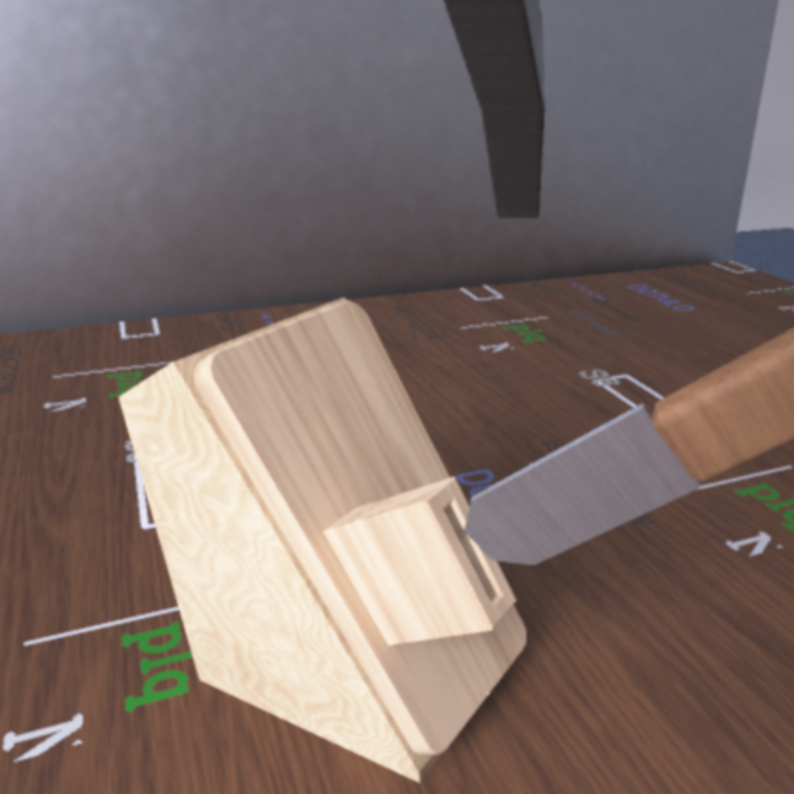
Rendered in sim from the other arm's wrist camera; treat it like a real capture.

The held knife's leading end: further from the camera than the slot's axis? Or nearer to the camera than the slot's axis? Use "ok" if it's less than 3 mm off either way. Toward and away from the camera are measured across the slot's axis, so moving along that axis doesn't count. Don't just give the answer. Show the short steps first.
Leading end at x=478, y=544, slot at x=473, y=553
Gap along the axis ≈ 0.6 mm
Pushed straight in, it lands at x=476, y=545
Its miss has a component of 4.5 px further from the camera
Scale that way ≈ 2.57 px/mm
Offset = 4.5 / 2.57 = 1.8 mm
=> ok

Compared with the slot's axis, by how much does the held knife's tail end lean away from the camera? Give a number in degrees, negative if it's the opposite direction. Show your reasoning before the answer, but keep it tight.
If it were straight, the held knife would be seen about 51° from end-on
It's seen about 60° from end-on
Its tail end leans 60 - 51 = 9° further from the camera, so its leading end points nearer to the camera
=> +9

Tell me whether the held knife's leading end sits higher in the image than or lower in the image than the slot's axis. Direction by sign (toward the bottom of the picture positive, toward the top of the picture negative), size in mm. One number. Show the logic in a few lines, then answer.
Leading end at x=478, y=544, slot at x=473, y=553
Gap along the axis ≈ 0.6 mm
Pushed straight in, it lands at x=476, y=545
Its miss has a component of 7.3 px toward the top of the picture
Scale that way ≈ 4.04 px/mm
Offset = 7.3 / 4.04 = 1.8 mm
=> -1.8

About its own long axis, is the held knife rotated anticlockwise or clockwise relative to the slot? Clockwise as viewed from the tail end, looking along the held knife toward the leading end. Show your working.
Across its leading end, its midline runs from x=463, y=530 to x=492, y=558
Matched to the slot, that would run from x=465, y=525 to x=491, y=563
So it's rolled about 21° anticlockwise
=> Anticlockwise

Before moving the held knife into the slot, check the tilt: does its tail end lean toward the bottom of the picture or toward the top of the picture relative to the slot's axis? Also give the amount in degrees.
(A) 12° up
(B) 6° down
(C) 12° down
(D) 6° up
A

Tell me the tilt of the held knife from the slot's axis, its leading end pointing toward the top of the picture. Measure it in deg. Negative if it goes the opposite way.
-12

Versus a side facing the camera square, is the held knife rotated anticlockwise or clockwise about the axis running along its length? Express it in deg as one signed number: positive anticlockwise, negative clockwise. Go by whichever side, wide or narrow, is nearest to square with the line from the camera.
+34

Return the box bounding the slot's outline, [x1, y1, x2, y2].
[446, 503, 500, 602]

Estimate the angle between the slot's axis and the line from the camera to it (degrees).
50°

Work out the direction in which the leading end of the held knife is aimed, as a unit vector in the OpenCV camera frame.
[-0.79, 0.39, 0.48]

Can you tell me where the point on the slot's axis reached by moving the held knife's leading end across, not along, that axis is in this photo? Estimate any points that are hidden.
x=475, y=553

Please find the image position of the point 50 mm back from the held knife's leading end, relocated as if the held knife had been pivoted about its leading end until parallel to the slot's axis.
x=660, y=501
